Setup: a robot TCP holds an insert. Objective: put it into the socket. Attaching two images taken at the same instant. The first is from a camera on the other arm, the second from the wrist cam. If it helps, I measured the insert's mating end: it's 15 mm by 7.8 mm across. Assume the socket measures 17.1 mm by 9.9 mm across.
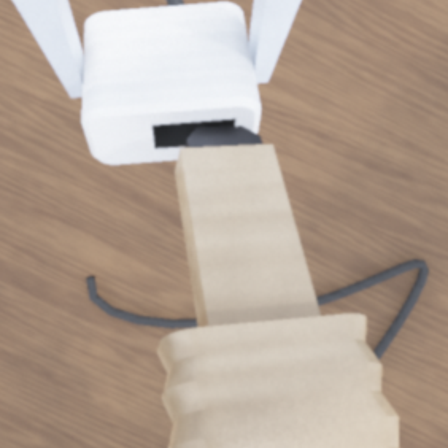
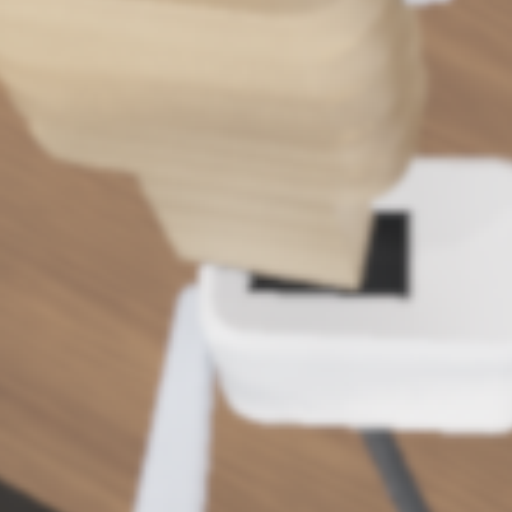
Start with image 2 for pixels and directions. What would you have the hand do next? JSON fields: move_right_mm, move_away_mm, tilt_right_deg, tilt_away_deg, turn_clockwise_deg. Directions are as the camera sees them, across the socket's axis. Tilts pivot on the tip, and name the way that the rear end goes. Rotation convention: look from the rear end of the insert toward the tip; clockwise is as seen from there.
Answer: {"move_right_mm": 4.9, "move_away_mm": -0.3, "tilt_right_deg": 4, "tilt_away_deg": 1, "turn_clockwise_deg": -9}
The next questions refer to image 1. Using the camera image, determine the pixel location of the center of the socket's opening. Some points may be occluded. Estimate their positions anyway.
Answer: (193, 134)
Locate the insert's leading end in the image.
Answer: (217, 133)
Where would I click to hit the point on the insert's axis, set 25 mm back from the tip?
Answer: (242, 249)
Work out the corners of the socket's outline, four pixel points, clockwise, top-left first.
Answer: (151, 124), (235, 118), (233, 143), (154, 149)
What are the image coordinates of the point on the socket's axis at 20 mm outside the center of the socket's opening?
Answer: (203, 225)
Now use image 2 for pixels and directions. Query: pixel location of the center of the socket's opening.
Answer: (330, 251)
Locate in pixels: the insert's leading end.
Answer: (283, 252)
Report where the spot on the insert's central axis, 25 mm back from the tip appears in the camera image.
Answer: (249, 161)
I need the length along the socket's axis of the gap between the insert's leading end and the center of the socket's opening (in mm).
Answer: 1 mm
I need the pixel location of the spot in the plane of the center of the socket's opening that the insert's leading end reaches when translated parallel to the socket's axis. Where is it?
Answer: (283, 254)
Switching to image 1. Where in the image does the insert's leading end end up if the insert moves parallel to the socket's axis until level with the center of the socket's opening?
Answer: (217, 131)
